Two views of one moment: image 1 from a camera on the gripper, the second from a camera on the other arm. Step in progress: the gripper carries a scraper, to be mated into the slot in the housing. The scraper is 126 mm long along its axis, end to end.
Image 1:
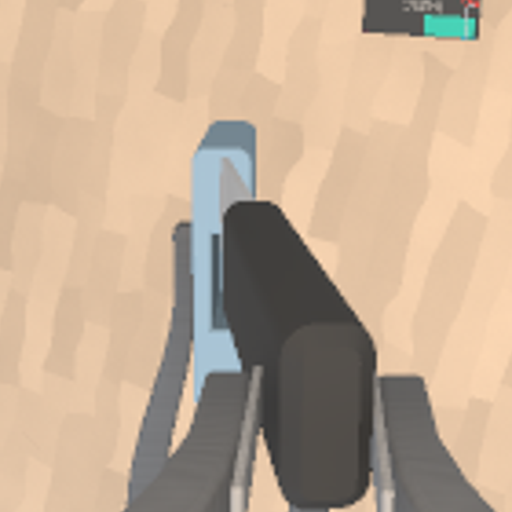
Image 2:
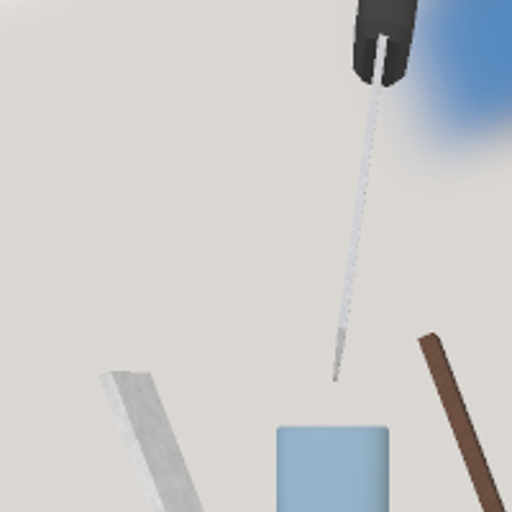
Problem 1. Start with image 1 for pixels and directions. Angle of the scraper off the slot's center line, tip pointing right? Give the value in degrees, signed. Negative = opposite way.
-8
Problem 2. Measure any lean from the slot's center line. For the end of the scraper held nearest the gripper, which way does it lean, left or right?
right
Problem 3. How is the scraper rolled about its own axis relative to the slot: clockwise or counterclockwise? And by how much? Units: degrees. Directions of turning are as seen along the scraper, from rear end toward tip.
0°
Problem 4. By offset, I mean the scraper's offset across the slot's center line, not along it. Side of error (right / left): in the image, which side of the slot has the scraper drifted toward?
Right
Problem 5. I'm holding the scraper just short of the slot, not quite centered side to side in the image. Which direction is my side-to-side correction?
Leftward.
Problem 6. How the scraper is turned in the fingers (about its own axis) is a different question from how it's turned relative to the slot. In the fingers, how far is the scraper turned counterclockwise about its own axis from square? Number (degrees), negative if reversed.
0
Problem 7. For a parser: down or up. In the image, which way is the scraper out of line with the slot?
up
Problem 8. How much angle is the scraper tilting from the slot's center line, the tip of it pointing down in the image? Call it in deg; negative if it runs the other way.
0
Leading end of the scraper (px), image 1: (221, 196)
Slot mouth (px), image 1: (221, 283)
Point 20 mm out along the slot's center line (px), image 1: (216, 308)
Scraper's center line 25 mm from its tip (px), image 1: (233, 220)
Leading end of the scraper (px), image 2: (335, 380)
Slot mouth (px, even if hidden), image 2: (332, 428)
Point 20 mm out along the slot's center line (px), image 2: (332, 294)
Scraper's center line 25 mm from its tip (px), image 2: (354, 240)
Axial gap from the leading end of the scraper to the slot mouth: 8.9 mm
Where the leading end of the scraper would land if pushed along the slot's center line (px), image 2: (335, 429)
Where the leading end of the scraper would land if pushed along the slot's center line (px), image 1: (223, 188)
